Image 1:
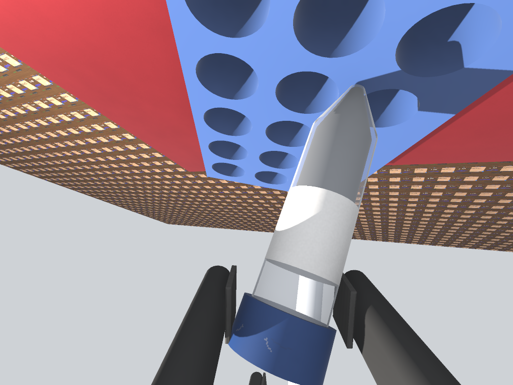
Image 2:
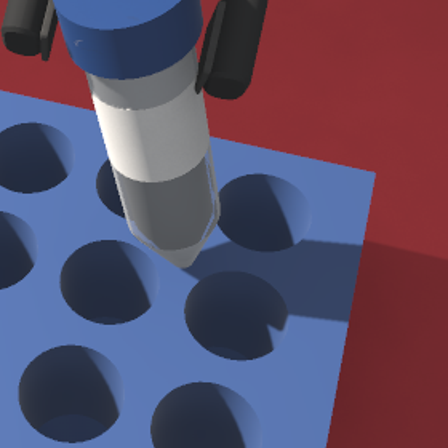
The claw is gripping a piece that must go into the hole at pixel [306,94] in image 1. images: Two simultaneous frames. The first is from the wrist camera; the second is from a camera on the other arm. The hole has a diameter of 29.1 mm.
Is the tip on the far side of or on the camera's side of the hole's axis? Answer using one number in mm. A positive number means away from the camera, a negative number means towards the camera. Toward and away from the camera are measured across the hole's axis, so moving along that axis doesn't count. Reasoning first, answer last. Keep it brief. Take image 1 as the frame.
Image 1: tip at (357, 89), hole at (306, 94)
Image 2: tip at (183, 259), hole at (109, 281)
Let g be the gap along the axis, d the offset away from image 1's camera, and s the offset to the right in image 1
s ≈ 21.5 mm
In image 1 it looks -3.3 mm out along the axis: 0.78 g + 0.63 d - 0.06 s = -3.3
In image 2 it looks 7.3 mm out along the axis: 0.52 g - 0.85 d + 0.03 s = 7.3
Solving: g = 2.5 mm, d = -6.3 mm
So: -6.3
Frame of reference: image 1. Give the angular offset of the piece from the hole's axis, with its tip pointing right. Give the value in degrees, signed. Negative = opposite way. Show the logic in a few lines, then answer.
Tip at (357, 89)
50 mm back along its center line: (324, 196)
If it were straight, that would be at (351, 202)
The difference has a component of 27.6 px left
At about 2.85 px/mm, that's 27.6 / 2.85 = 9.7 mm
Its back end leans asin(9.7 / 50) = 11° that way, so its tip points right
So: +11
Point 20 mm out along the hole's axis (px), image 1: (301, 132)
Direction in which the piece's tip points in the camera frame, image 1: [0.35, -0.89, 0.29]
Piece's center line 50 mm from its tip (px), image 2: (159, 148)
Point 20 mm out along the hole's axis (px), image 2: (110, 243)
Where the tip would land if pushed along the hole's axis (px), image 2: (182, 263)
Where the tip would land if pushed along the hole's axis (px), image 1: (357, 85)
